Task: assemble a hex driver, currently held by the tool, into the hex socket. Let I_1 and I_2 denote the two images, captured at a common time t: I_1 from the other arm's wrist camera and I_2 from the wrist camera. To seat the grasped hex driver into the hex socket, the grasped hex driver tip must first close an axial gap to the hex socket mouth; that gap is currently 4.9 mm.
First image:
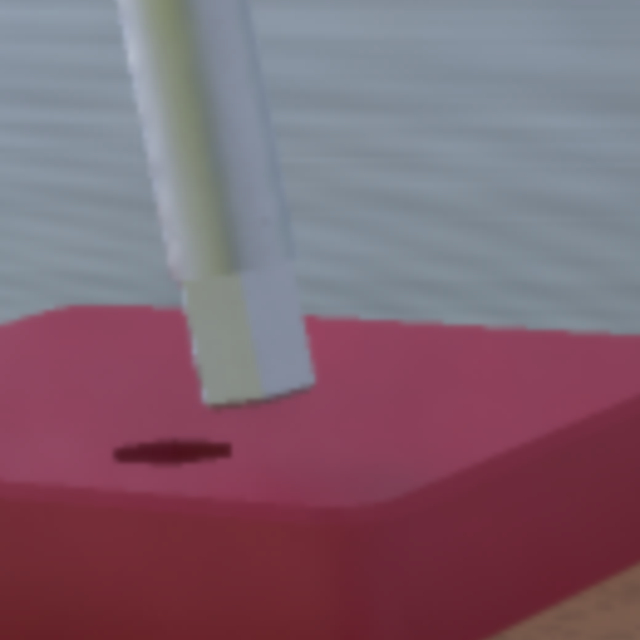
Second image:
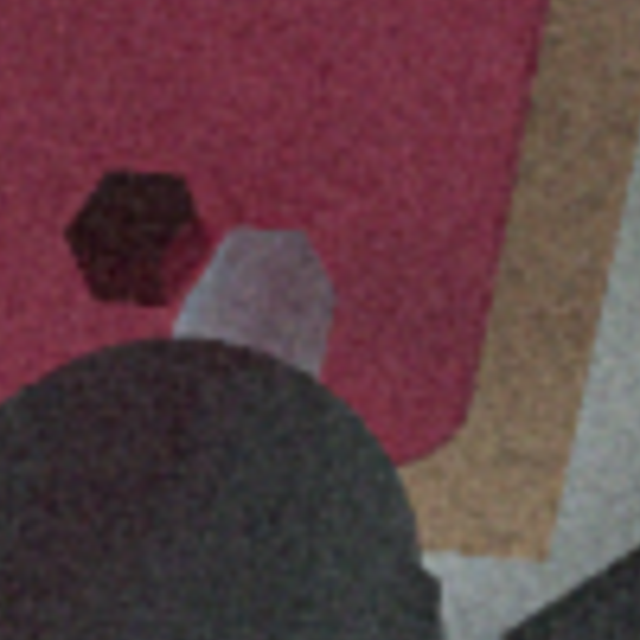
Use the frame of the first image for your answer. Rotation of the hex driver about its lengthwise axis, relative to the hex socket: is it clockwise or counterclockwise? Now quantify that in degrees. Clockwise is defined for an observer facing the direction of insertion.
4.7° counterclockwise

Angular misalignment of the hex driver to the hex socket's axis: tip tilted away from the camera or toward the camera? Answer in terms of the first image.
toward

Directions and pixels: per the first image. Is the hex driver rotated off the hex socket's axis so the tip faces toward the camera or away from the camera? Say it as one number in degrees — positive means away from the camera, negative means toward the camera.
-4.1

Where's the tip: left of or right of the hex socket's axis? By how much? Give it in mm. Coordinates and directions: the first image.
6.8 mm right

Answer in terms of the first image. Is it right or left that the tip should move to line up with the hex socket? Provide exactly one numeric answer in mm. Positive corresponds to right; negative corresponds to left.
-6.8

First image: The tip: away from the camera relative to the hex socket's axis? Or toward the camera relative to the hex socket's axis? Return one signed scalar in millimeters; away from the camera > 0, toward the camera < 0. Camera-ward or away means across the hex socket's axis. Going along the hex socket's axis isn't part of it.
-5.5

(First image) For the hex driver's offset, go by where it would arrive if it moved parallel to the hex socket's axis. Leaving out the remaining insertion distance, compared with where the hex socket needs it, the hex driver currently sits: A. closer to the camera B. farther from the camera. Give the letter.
A

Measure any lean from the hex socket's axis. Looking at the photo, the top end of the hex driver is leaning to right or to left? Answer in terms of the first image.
left

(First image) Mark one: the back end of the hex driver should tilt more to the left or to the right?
right
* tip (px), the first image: (259, 398)
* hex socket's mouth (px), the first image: (172, 452)
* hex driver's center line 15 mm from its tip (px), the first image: (222, 202)
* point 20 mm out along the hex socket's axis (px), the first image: (161, 192)
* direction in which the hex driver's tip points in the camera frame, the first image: [0.18, 0.97, 0.16]
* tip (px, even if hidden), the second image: (265, 290)
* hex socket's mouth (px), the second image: (137, 239)
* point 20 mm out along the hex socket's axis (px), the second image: (150, 329)
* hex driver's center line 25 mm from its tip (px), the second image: (228, 413)
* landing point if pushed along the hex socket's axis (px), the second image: (260, 269)
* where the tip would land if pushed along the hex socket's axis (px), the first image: (262, 462)
